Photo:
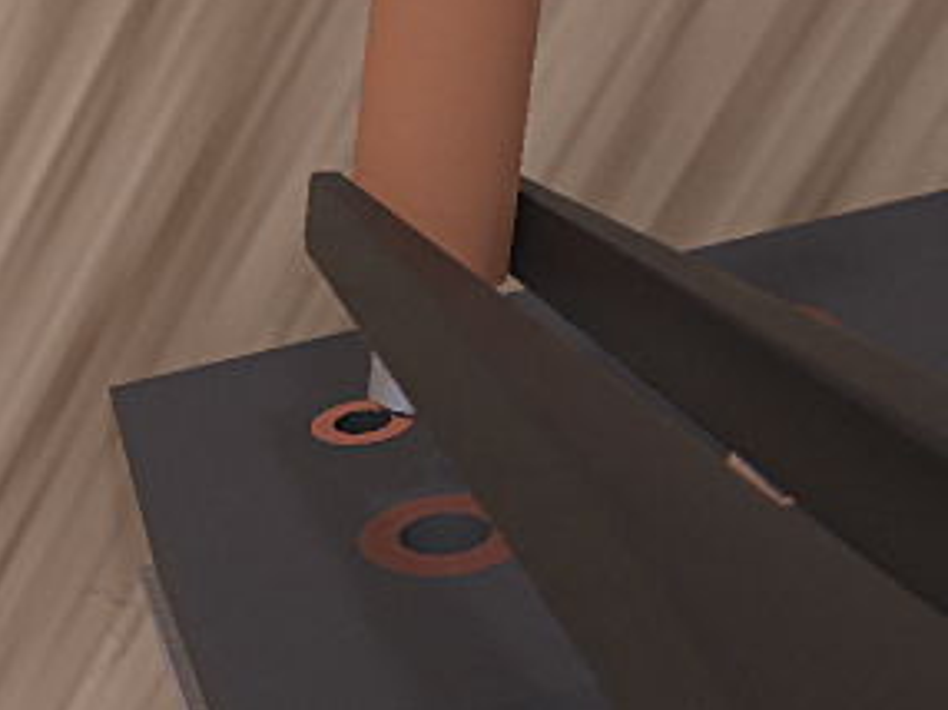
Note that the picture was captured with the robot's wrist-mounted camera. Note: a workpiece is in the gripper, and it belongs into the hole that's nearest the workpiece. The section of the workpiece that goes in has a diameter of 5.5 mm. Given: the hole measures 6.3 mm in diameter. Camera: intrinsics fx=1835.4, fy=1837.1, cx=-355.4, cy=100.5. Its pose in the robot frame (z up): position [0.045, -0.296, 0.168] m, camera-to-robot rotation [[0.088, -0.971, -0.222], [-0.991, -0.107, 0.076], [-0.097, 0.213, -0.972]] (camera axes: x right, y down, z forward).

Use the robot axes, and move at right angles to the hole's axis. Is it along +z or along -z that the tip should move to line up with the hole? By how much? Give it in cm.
+z, 0.42 cm
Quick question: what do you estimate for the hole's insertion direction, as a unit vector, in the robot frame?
[-0.93, -0.37, 0.00]
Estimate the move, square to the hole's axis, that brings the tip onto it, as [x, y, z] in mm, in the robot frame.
[-0.1, 0.3, 4.2]
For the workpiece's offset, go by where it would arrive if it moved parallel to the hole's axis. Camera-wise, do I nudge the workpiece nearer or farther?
nearer
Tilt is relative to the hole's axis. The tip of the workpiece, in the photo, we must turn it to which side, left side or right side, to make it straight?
right
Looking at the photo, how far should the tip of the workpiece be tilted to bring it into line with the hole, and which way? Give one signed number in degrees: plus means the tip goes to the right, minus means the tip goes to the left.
17°
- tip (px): [407, 409]
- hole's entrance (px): [444, 533]
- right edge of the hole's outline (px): [491, 528]
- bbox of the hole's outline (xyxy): [398, 512, 492, 555]
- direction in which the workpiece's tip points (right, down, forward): [0.00, 0.97, 0.25]
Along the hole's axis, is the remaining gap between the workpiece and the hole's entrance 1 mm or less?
no
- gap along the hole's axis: 0.79 cm
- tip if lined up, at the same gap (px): [421, 432]
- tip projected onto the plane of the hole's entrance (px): [430, 507]
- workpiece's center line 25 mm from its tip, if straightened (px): [333, 84]
